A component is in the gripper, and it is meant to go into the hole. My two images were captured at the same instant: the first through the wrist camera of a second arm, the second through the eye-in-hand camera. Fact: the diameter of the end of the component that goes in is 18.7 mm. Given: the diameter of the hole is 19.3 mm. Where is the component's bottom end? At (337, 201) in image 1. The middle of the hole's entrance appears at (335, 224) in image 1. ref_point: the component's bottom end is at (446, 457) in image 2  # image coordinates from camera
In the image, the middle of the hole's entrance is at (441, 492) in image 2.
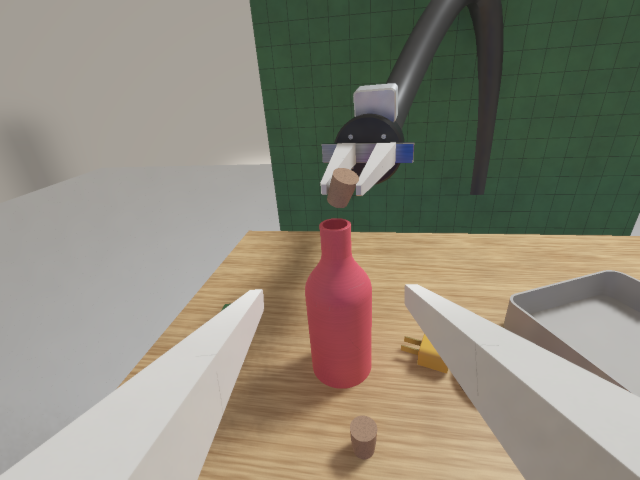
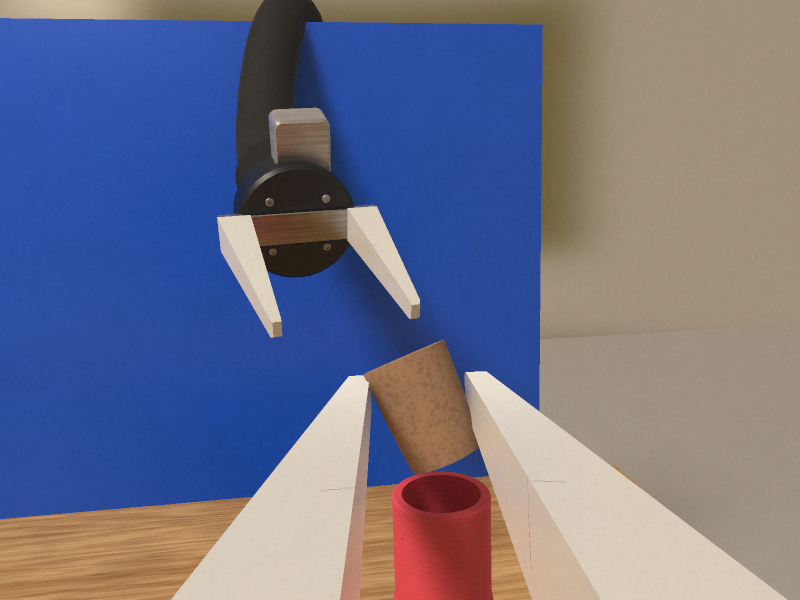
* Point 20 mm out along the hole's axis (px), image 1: (333, 199)
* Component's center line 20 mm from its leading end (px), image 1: (344, 180)
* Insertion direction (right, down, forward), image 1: [0.06, 0.88, 0.46]
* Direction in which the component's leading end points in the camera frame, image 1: [-0.24, 0.67, 0.70]
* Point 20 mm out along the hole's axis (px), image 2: (439, 414)
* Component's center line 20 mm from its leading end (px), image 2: (410, 373)
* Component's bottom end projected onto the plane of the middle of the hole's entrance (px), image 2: (447, 517)
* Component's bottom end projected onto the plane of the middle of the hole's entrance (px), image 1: (338, 218)
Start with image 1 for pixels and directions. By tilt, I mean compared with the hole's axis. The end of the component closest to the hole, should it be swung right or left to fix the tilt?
It should be swung right.
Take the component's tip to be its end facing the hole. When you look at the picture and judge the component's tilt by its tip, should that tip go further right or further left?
The tip should go further right.
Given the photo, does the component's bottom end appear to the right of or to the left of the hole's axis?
Right
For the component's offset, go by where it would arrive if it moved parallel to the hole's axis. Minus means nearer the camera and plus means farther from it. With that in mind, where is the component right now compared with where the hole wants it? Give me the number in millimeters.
+11.5 mm
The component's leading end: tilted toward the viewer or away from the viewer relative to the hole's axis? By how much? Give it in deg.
Away, 19°
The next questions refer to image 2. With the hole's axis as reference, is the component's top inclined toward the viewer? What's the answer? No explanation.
No
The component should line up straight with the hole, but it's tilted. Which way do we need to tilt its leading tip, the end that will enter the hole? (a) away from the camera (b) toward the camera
a
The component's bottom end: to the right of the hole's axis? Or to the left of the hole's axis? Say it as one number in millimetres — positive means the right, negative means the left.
+1.4
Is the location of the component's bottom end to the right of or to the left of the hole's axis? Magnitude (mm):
Right, 1.4 mm
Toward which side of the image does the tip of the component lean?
Right
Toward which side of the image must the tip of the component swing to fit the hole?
Left
